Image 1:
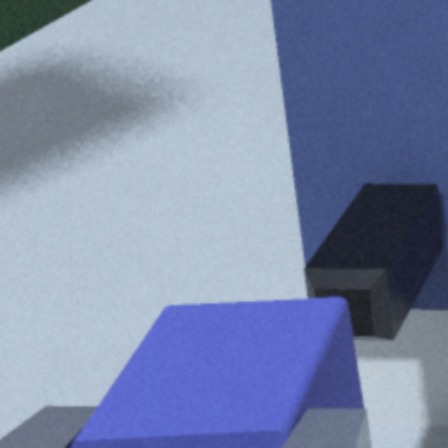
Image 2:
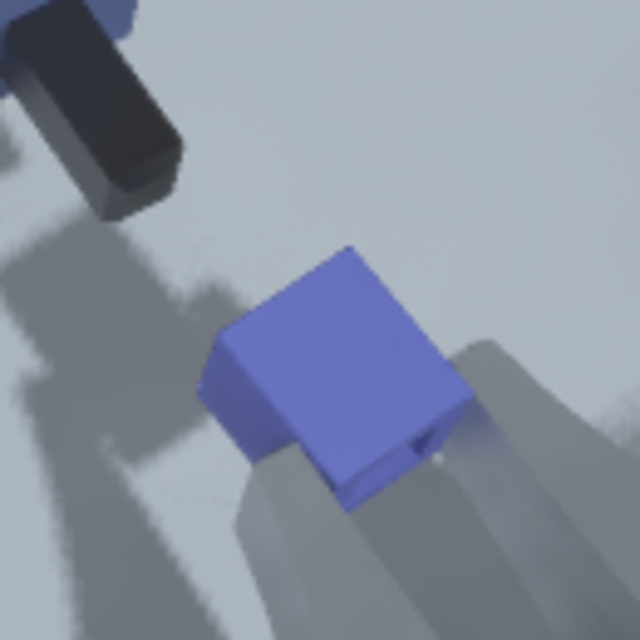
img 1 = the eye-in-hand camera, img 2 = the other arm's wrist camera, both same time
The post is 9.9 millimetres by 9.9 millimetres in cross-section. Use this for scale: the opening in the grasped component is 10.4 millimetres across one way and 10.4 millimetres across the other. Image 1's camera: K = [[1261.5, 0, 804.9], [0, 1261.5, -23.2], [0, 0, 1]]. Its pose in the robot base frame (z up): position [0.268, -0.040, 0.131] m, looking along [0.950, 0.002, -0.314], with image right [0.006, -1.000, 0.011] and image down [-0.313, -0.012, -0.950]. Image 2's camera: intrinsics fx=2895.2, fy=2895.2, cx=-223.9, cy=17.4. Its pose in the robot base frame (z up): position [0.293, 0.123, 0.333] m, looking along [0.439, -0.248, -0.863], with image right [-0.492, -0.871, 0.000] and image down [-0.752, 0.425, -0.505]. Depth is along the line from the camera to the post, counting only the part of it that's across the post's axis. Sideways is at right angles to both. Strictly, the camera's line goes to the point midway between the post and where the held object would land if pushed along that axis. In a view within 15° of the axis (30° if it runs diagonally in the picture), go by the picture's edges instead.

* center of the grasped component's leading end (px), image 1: (269, 373)
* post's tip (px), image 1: (344, 312)
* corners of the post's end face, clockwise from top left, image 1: (313, 288), (369, 289), (374, 336), (319, 336)
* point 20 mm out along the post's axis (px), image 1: (277, 420)
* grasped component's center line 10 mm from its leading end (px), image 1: (235, 441)
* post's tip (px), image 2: (151, 194)
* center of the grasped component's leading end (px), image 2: (271, 319)
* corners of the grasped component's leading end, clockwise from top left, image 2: (215, 332), (352, 241), (323, 307), (192, 394)
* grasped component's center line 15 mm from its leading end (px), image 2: (361, 431)
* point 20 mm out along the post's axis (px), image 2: (252, 338)
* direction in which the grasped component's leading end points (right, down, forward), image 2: [-0.56, -0.73, 0.39]
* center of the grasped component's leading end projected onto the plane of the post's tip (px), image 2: (161, 165)
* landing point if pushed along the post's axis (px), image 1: (342, 264)
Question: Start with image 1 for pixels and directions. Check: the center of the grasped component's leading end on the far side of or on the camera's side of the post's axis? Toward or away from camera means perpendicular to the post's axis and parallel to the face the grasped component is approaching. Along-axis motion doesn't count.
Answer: camera's side
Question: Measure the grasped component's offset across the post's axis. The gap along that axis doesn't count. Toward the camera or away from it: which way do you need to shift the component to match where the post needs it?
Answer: Away
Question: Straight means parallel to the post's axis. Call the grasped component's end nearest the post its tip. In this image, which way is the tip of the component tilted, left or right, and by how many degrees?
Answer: Left, 5 degrees
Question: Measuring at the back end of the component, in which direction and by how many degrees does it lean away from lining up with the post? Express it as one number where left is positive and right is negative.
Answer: -5°
